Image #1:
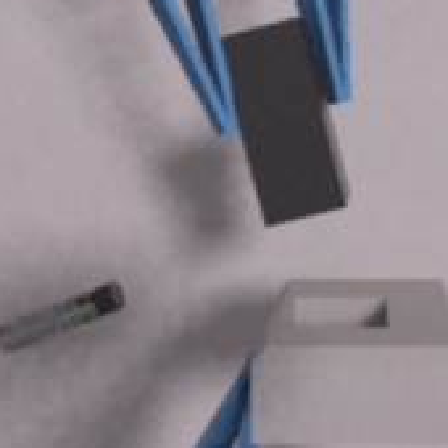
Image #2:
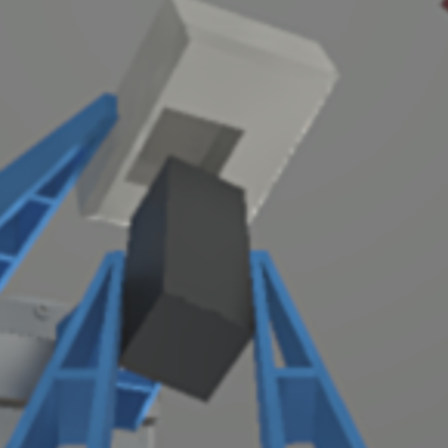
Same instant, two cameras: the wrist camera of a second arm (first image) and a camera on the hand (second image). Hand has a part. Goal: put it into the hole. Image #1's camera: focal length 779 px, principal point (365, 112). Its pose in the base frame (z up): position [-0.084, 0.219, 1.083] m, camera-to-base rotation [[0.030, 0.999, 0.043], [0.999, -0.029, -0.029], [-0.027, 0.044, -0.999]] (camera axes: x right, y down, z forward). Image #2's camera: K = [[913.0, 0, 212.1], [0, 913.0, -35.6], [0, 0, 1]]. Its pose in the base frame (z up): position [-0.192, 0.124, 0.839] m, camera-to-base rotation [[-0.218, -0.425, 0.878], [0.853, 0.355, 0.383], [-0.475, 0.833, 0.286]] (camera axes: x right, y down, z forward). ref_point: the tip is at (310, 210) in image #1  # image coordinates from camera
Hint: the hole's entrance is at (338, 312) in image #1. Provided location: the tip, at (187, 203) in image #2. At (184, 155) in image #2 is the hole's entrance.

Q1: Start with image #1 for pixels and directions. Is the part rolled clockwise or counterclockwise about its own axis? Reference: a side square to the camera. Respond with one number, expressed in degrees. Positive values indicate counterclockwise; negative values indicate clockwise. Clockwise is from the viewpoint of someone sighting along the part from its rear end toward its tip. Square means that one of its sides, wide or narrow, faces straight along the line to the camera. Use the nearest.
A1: -8
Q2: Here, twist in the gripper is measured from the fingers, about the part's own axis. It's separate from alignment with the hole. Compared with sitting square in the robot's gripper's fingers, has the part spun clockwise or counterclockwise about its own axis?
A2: clockwise
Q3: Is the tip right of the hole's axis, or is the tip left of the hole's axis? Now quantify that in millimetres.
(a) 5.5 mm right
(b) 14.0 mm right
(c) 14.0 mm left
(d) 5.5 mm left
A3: d
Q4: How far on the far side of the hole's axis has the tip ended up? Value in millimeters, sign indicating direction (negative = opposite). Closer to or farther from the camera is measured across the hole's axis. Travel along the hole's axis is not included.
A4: 2.7
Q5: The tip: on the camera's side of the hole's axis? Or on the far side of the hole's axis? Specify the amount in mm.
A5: 2.7 mm to the far side
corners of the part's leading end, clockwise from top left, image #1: (277, 212), (351, 194), (346, 207), (265, 228)
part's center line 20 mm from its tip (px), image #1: (285, 114)
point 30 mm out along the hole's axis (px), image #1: (338, 161)
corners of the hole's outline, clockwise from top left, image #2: (163, 106), (245, 130), (204, 201), (123, 181)
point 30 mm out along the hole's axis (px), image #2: (220, 256)
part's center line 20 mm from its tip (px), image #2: (186, 273)
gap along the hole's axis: 20.0 mm
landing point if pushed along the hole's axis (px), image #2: (166, 140)
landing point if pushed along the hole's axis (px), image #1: (310, 308)
